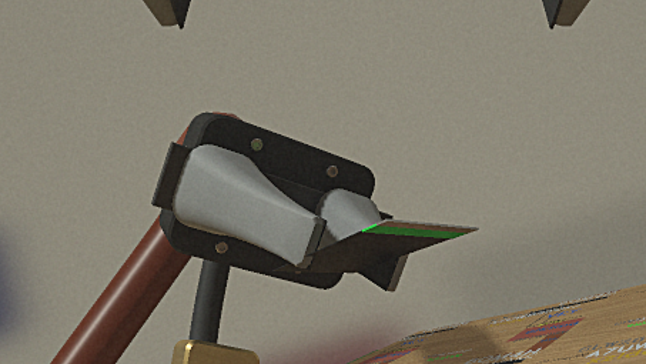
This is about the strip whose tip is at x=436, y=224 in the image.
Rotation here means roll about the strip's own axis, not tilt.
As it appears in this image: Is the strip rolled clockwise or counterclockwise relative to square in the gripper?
counterclockwise

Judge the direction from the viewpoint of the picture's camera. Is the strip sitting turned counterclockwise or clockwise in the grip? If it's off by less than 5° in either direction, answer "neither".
counterclockwise

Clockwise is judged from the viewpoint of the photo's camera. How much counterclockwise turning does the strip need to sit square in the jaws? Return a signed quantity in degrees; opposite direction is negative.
-13

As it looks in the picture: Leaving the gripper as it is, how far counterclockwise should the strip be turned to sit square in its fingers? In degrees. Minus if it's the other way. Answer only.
-13
